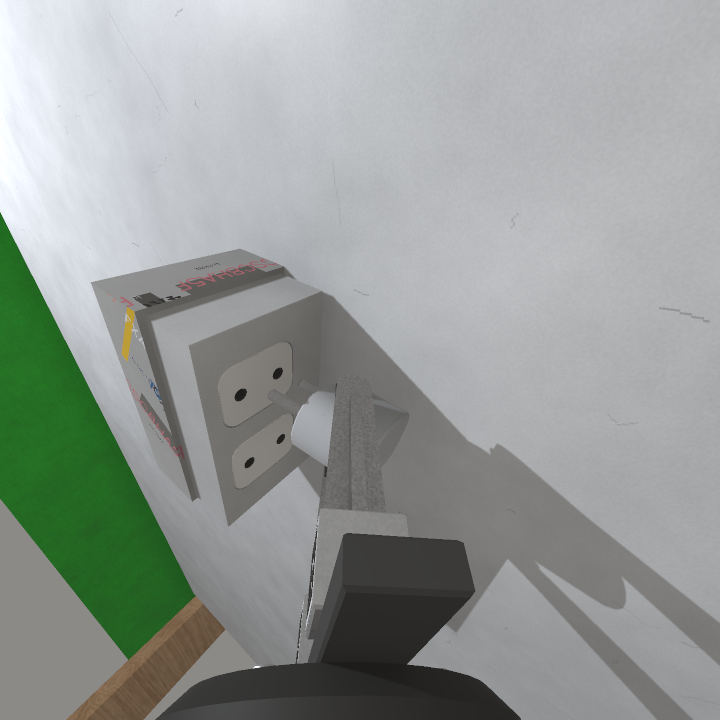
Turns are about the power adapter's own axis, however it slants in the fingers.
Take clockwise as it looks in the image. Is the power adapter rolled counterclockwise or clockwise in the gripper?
clockwise

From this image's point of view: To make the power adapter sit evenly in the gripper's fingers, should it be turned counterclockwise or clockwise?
counterclockwise
